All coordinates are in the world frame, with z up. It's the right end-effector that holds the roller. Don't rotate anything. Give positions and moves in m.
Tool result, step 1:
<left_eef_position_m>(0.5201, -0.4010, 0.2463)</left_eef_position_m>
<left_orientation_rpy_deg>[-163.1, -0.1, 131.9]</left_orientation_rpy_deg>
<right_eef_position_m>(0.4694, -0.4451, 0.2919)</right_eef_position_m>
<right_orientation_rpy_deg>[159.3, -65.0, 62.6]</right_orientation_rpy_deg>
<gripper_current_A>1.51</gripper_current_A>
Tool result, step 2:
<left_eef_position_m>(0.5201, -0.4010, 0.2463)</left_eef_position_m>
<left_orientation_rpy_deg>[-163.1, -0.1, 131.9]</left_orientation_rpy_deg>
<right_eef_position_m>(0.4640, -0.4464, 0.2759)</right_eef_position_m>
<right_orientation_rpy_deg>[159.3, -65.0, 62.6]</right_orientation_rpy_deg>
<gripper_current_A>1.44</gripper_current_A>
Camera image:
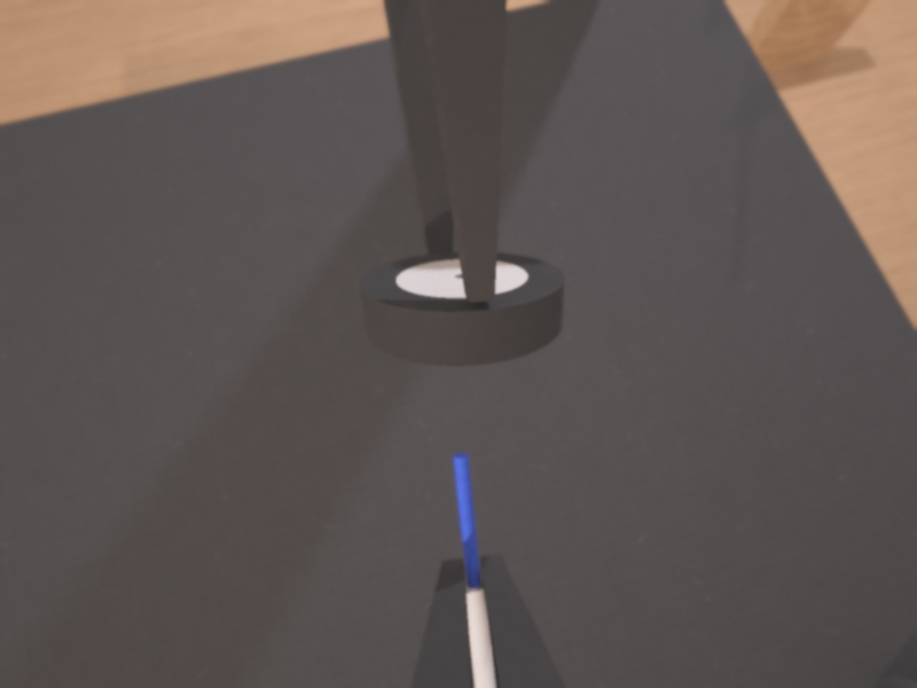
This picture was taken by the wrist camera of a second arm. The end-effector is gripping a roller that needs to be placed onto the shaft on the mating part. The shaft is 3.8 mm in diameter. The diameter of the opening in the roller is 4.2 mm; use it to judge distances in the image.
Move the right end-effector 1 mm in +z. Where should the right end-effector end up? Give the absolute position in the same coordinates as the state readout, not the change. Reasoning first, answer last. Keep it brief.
Now at (0.4640, -0.4464, 0.2759)
Move by (0.0000, 0.0000, 0.0010)
x: 0.4640 + 0.0000 = 0.4640
y: -0.4464 + 0.0000 = -0.4464
z: 0.2759 + 0.0010 = 0.2769
Final answer: (0.4640, -0.4464, 0.2769)
